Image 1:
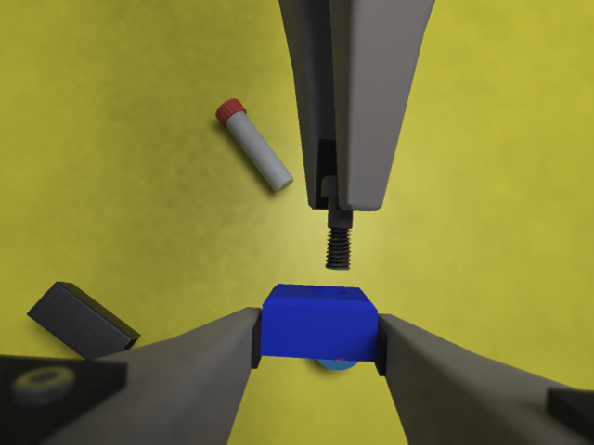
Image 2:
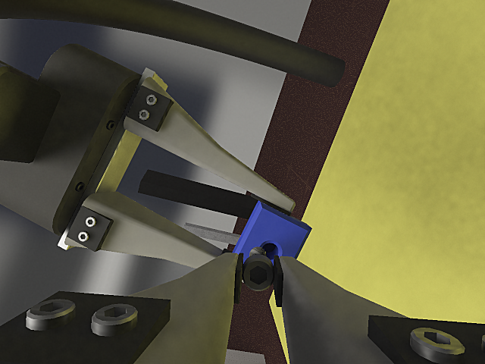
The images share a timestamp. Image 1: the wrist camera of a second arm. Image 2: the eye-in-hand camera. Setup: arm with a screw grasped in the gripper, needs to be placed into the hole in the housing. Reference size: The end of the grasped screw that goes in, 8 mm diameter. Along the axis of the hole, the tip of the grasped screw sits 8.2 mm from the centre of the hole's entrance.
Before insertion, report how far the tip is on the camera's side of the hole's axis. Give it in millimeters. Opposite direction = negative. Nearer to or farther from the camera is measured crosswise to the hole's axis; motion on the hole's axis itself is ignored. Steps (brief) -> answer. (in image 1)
Image 1: tip at (337, 268), hole at (329, 291)
Image 2: tip at (257, 254), hole at (270, 252)
Let g be the gap along the axis, d the offset away from image 1's camera, and s the offset to the right in image 1
s ≈ 2.4 mm
In image 1 it looks 7.1 mm out along the axis: 0.99 g + 0.17 d = 7.1
In image 2 it looks -0.7 mm out along the axis: 0.27 g + 0.72 d + 0.64 s = -0.7
Solving: g = 8.2 mm, d = -6.2 mm
=> +6.2
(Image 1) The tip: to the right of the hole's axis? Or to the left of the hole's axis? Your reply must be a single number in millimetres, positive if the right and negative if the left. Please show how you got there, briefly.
Tip at (337, 268), hole at (329, 291)
Gap along the axis ≈ 8.2 mm
Pushed straight in, it lands at (336, 295)
Its miss has a component of 7.7 px to the right
Scale that way ≈ 3.19 px/mm
Offset = 7.7 / 3.19 = 2.4 mm
=> +2.4
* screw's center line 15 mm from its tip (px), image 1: (340, 219)
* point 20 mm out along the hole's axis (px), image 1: (331, 229)
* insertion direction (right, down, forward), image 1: [-0.04, 1.00, -0.04]
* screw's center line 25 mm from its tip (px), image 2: (258, 272)
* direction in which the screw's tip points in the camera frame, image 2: [0.06, 0.00, 1.00]
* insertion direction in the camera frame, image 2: [0.02, 0.00, 1.00]
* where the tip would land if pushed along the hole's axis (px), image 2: (257, 250)
